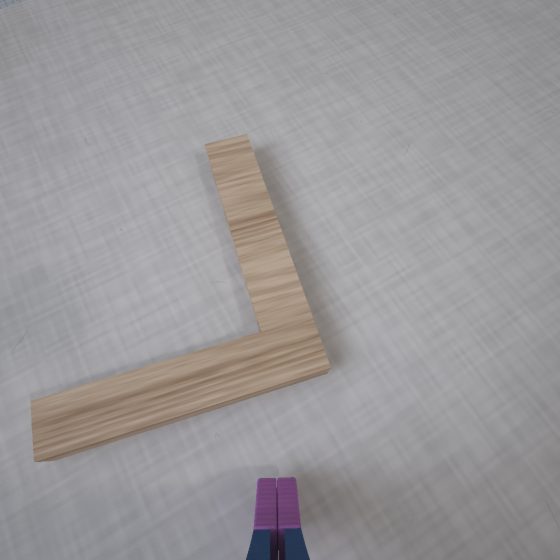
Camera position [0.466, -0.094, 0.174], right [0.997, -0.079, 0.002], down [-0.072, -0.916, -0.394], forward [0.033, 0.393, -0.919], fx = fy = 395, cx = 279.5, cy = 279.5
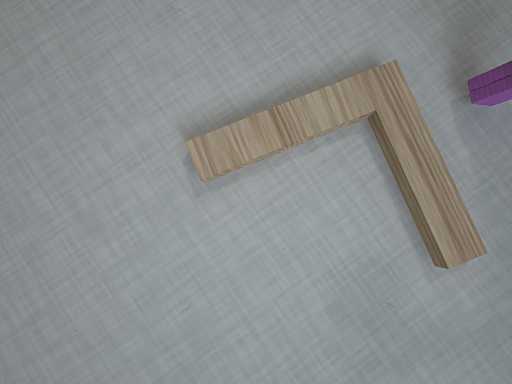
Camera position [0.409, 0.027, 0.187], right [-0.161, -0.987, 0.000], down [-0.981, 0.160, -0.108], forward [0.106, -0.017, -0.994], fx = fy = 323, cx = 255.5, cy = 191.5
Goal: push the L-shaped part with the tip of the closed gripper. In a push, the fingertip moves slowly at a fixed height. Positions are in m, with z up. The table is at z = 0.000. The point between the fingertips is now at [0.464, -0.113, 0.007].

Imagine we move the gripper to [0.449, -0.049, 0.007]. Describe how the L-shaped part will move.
It slides along with almost no turn.

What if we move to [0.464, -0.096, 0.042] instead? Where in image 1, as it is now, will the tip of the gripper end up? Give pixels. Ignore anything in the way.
[272, 457]

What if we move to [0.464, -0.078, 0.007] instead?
[270, 406]

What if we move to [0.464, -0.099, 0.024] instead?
[274, 463]
